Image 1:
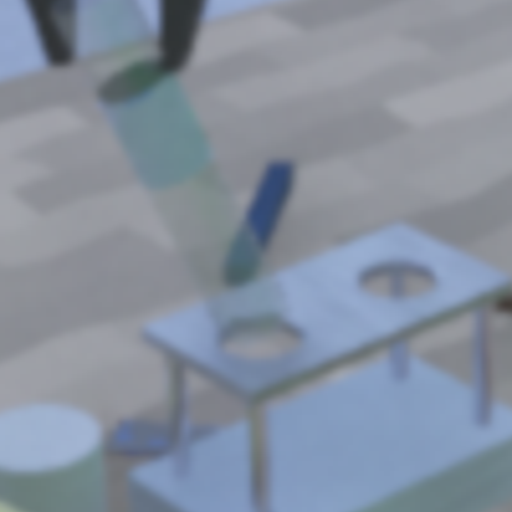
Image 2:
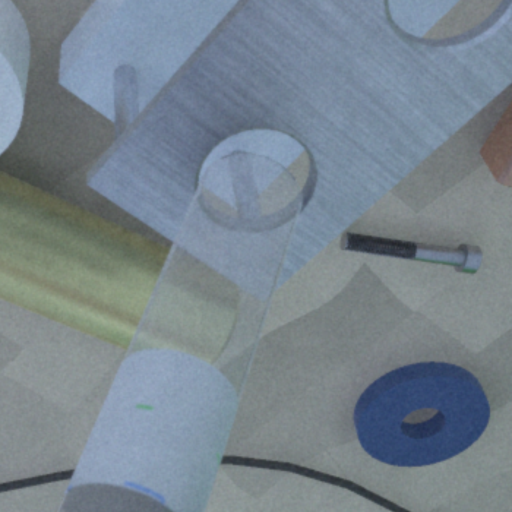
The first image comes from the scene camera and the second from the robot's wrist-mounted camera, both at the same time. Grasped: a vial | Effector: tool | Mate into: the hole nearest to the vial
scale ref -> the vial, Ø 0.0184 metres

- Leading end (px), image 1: x=256, y=324
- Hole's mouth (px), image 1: x=261, y=336
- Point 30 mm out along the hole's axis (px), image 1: x=255, y=225
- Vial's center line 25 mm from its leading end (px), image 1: x=214, y=242
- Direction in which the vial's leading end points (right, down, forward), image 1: [0.38, 0.73, 0.56]
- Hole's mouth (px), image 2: x=255, y=182
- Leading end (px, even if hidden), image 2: x=251, y=191
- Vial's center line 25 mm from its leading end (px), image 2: x=215, y=288
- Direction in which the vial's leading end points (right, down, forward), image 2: [0.33, -0.73, 0.60]
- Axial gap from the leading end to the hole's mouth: 3.1 mm
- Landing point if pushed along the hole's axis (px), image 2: x=249, y=182
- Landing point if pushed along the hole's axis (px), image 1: x=257, y=335

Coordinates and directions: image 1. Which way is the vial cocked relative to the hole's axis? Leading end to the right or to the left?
Right

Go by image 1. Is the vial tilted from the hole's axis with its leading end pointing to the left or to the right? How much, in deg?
21 degrees right

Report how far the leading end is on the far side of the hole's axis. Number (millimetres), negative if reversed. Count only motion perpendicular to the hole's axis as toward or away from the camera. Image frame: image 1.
0.3

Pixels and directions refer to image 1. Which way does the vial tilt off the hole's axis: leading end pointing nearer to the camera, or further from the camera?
Further

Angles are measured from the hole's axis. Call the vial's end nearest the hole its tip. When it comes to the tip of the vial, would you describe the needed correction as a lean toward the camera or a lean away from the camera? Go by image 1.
Toward
